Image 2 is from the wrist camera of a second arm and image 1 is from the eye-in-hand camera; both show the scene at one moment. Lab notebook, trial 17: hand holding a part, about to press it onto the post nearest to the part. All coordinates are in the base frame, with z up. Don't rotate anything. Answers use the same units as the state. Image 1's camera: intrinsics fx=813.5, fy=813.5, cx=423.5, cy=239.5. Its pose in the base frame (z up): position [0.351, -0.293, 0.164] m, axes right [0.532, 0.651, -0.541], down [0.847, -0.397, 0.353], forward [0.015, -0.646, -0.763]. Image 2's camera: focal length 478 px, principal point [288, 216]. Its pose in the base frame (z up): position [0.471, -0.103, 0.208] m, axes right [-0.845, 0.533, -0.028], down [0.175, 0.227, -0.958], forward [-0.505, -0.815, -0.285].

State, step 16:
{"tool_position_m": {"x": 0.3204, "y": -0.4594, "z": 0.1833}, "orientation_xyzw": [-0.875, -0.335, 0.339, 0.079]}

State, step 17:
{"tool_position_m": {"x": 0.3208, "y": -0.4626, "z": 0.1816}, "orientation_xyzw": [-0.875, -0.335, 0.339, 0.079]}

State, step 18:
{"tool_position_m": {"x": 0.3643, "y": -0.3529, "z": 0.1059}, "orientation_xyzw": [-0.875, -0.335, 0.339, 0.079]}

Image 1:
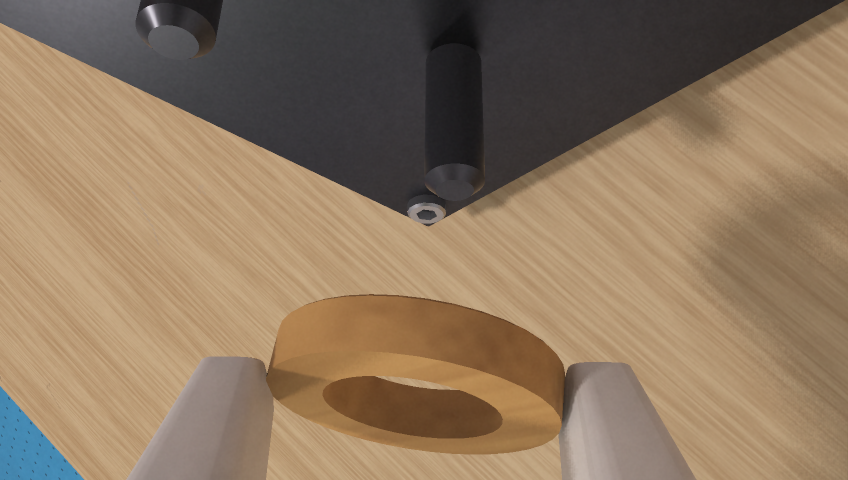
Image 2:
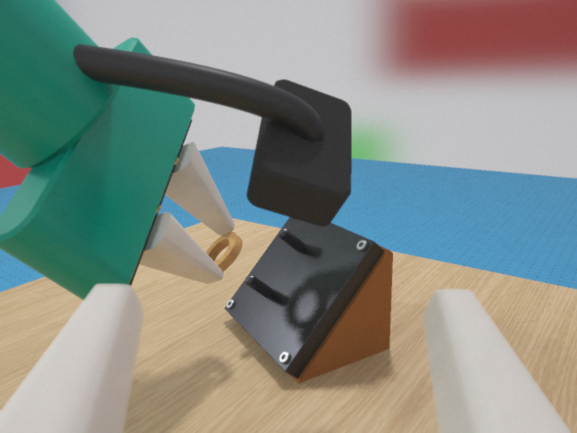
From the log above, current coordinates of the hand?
{"x": 0.3643, "y": -0.3529, "z": 0.1059}

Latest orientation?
[-0.875, -0.335, 0.339, 0.079]

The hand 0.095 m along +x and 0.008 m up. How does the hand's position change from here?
{"x": 0.0950, "y": 0.0000, "z": 0.0080}

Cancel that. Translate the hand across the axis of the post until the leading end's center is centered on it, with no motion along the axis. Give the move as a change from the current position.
{"x": 0.0021, "y": 0.0024, "z": -0.0021}
